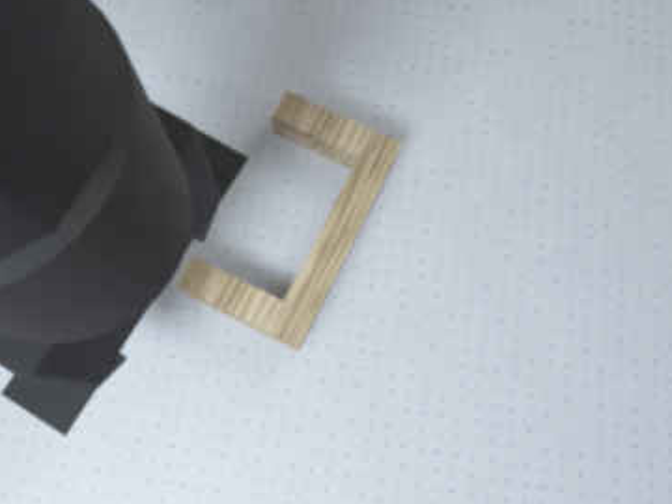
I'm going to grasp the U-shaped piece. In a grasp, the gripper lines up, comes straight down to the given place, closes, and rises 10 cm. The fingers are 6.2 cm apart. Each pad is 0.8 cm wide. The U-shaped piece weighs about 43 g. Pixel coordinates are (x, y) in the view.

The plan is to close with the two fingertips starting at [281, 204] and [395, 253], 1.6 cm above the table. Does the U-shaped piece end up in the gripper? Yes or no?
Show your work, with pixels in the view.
Way in: clear.
The fingers overlap it by 0.4 cm from their tips.
Width at the pads: 1.6 cm
Once gripped, the pads press on it head-on.
Weight: about 43 g
Center of mass: [309, 226], 1.5 cm horizontally from the middle of where it's gripped
The pads can hold that.
Answer: Yes
